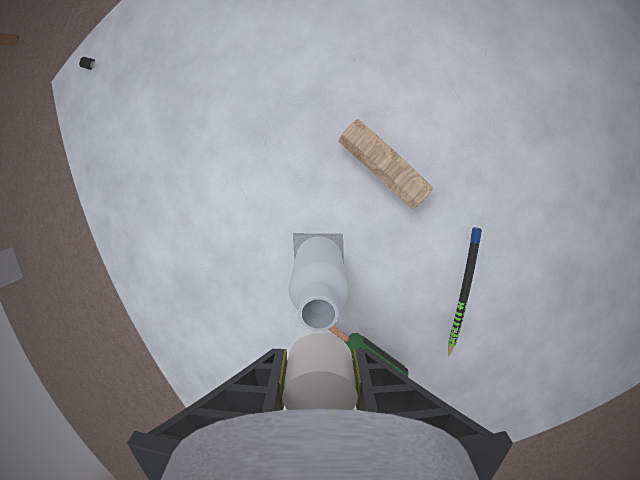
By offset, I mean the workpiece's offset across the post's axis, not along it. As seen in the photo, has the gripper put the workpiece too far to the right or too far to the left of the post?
It has put it too far to the right.
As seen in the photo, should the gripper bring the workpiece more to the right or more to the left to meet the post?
It should bring it more to the left.
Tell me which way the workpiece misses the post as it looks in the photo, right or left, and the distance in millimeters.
Right, 1 millimeter
